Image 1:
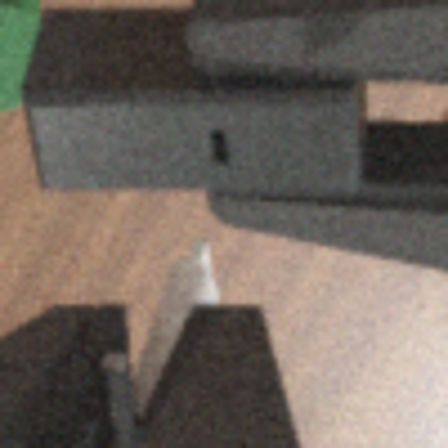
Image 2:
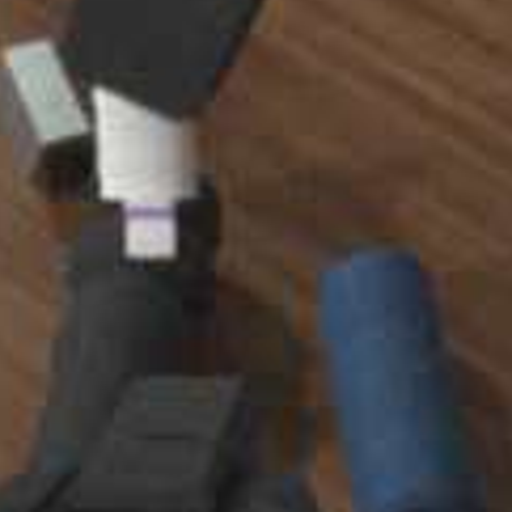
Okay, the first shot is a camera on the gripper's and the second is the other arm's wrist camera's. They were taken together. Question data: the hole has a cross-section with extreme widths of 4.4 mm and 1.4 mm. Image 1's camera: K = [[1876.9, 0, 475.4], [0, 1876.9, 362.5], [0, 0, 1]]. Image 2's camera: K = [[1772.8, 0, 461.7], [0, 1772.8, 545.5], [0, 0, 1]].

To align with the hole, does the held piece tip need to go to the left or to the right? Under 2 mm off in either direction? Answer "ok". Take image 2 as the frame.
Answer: ok

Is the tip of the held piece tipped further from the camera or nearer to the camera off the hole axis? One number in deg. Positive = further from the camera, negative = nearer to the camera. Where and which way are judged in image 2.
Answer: -5

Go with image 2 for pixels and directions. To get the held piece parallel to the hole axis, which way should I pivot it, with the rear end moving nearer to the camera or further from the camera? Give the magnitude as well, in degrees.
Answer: 5 degrees nearer

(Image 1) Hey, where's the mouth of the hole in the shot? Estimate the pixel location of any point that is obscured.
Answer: (219, 146)

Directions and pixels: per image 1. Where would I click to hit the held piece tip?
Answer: (202, 255)

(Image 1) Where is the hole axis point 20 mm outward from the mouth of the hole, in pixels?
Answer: (198, 278)

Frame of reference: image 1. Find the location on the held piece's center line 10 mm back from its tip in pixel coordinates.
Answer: (181, 327)

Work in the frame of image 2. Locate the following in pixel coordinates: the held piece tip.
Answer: (152, 255)

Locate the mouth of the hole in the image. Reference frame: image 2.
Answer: (165, 437)

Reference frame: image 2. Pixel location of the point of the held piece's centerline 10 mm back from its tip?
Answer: (146, 137)

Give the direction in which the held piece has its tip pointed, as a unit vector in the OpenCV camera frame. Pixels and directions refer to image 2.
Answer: [0.00, 0.95, 0.31]

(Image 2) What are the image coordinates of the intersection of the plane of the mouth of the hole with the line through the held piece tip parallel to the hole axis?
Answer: (165, 437)

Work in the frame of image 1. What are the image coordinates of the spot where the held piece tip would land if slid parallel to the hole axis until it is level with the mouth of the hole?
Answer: (219, 146)
